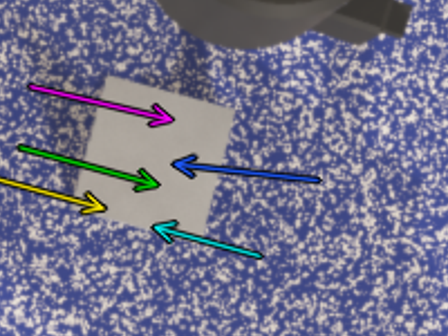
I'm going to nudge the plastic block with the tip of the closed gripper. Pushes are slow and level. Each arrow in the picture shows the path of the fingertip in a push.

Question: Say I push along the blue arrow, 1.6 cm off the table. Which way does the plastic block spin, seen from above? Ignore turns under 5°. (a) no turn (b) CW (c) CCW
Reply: a
